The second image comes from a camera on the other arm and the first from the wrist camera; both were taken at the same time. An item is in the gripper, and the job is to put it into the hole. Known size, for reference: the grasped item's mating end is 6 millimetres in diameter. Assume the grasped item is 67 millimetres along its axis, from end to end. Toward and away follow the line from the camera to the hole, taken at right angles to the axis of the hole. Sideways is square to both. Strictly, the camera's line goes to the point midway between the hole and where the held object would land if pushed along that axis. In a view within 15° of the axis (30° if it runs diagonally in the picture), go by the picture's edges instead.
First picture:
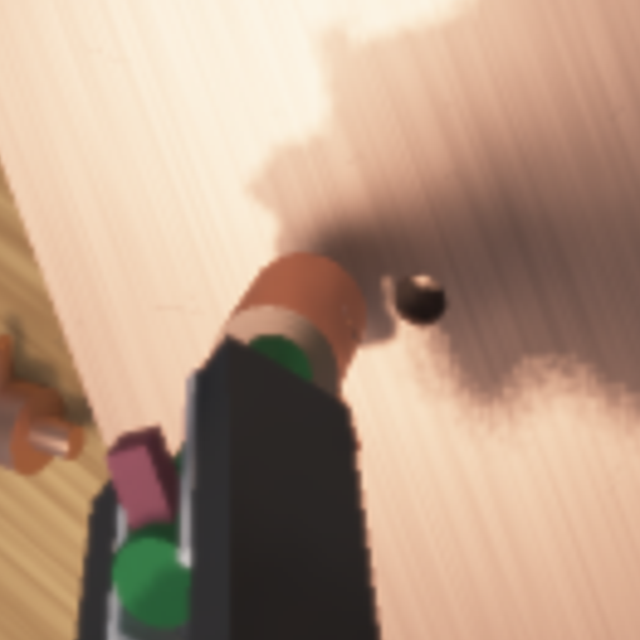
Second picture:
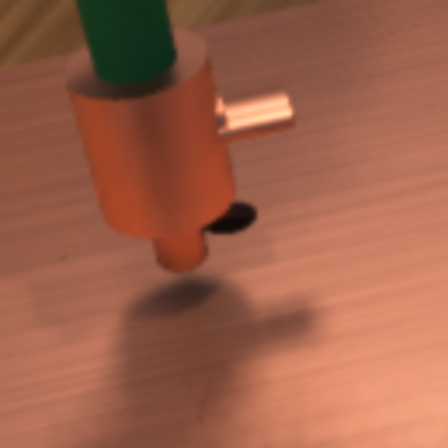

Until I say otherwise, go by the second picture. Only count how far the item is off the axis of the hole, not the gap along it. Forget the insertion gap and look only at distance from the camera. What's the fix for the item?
Move it away from the camera.
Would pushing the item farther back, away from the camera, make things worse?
No
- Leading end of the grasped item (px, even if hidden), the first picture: (320, 286)
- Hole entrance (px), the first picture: (419, 301)
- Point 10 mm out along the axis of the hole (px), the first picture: (407, 332)
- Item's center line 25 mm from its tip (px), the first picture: (273, 370)
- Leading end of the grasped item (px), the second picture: (183, 257)
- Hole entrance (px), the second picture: (229, 217)
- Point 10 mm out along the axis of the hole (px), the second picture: (213, 147)
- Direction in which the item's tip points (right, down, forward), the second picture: [0.12, 0.78, 0.62]
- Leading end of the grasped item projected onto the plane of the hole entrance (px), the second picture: (188, 280)
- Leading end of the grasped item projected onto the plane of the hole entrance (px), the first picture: (325, 276)
